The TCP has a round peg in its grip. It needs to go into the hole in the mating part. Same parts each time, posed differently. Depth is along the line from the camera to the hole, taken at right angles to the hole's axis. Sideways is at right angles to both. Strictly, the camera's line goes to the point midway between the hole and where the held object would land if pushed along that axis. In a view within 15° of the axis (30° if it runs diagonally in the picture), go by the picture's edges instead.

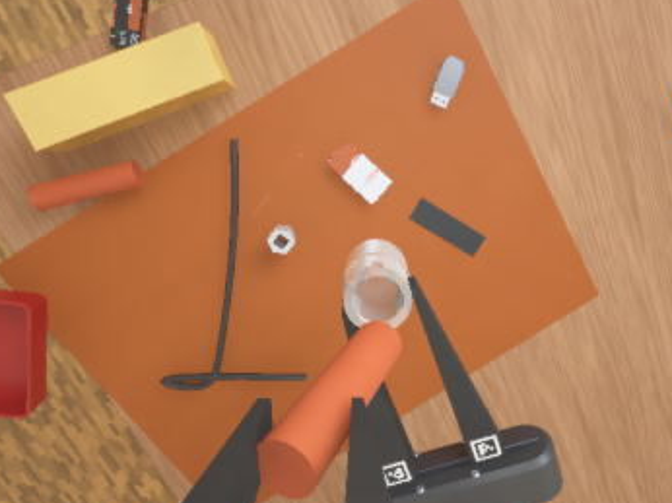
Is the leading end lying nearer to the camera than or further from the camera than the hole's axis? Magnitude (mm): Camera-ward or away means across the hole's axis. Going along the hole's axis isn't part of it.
7 mm further
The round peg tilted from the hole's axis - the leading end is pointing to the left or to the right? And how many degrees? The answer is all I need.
22° right
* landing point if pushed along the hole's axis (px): [377, 314]

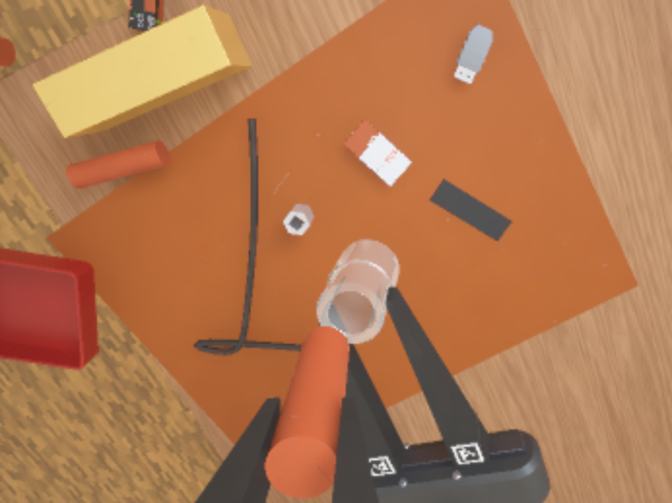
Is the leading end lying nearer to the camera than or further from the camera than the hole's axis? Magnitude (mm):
4 mm further
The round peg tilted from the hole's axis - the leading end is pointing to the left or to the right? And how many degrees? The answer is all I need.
6° left
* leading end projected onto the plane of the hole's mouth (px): [340, 316]
